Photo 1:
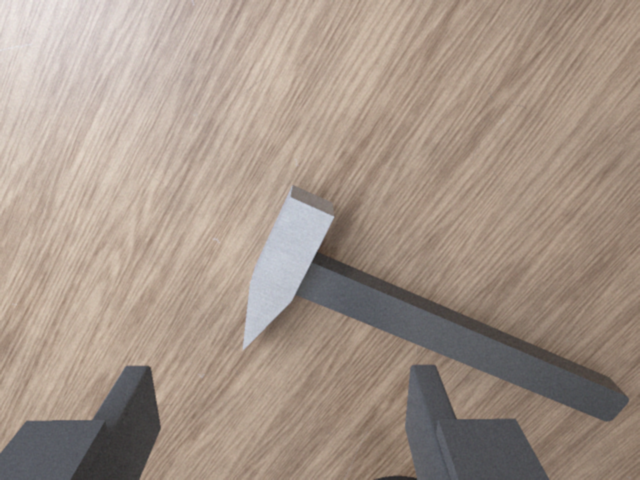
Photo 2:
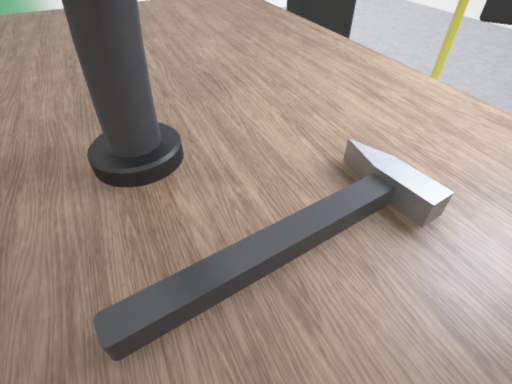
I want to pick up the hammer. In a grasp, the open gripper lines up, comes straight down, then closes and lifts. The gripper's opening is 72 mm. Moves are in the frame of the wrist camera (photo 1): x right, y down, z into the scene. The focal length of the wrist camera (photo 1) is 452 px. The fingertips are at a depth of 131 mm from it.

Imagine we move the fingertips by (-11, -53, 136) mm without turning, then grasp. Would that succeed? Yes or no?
Yes
